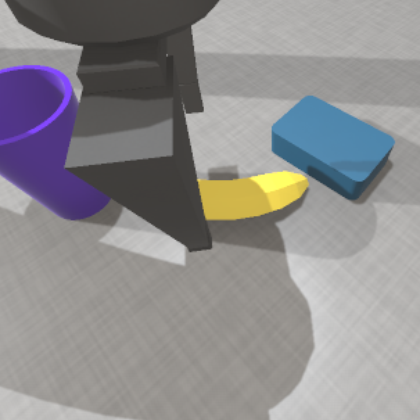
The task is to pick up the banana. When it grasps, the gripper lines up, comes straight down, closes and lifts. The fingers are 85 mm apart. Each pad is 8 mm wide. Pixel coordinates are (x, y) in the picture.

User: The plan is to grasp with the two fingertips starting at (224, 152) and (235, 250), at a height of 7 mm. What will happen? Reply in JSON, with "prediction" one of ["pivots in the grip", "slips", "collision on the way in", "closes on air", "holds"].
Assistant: {"prediction": "holds"}
